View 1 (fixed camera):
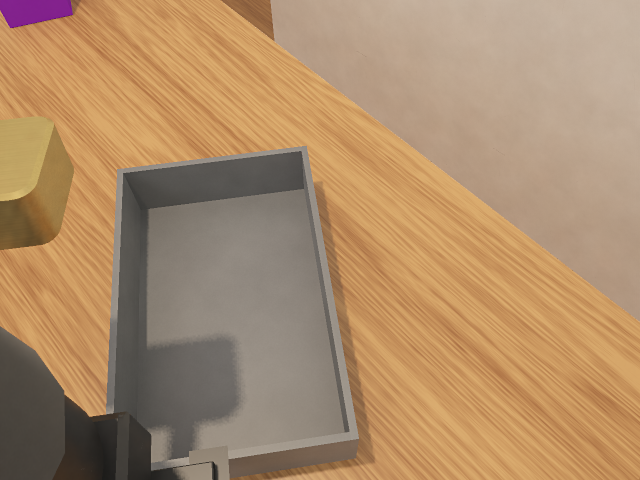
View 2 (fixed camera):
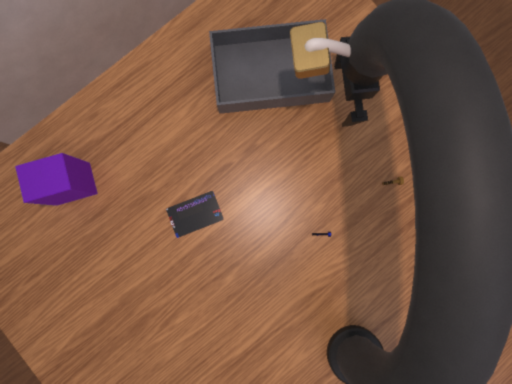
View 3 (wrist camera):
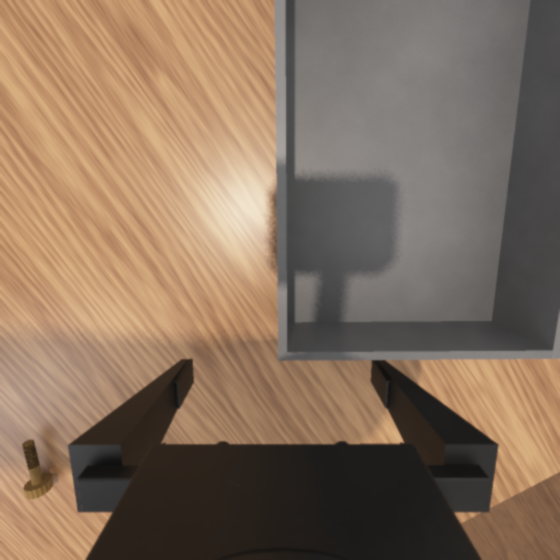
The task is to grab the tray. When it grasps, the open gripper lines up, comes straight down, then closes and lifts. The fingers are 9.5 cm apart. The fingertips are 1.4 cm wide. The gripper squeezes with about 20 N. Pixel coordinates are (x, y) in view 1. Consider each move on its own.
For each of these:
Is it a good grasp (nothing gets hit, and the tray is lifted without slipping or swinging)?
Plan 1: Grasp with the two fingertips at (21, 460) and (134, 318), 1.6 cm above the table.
No.
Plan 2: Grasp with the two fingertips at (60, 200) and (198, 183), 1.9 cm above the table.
No.
